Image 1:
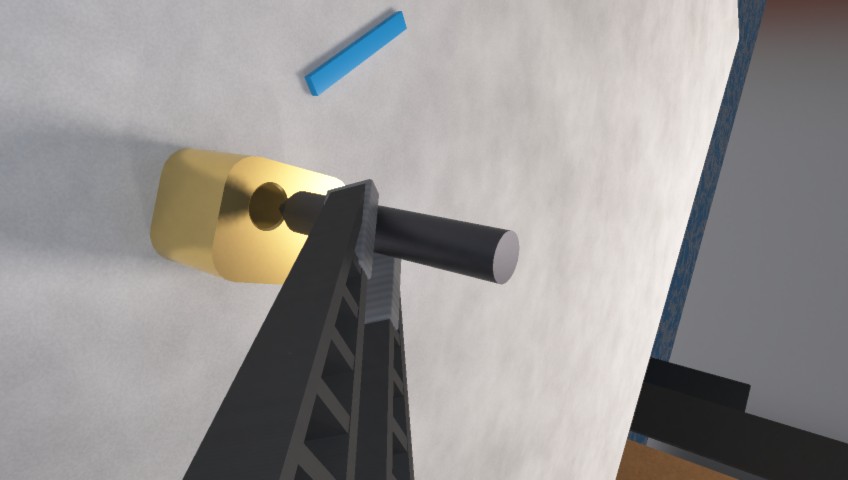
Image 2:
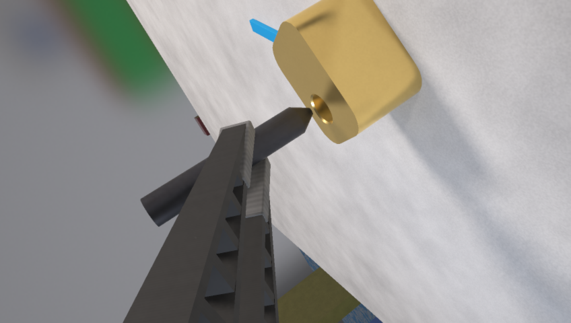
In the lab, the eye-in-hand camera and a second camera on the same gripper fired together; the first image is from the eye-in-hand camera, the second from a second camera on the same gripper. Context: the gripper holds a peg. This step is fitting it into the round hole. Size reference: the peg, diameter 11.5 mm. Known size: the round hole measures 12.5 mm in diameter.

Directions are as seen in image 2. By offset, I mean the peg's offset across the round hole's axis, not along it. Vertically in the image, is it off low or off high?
High

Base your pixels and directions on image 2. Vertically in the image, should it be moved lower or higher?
Lower
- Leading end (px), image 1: (283, 208)
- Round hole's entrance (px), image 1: (269, 206)
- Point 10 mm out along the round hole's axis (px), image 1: (293, 211)
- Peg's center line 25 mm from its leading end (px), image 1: (349, 222)
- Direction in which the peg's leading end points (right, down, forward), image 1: [-0.81, -0.18, 0.56]
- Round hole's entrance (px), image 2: (321, 109)
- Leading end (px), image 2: (310, 111)
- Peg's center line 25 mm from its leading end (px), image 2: (257, 145)
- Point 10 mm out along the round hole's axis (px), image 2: (300, 122)
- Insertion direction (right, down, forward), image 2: [0.80, -0.55, 0.23]
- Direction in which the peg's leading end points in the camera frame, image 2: [0.81, -0.53, 0.24]
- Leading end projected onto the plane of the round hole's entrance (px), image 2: (318, 106)
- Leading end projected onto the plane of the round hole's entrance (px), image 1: (274, 206)
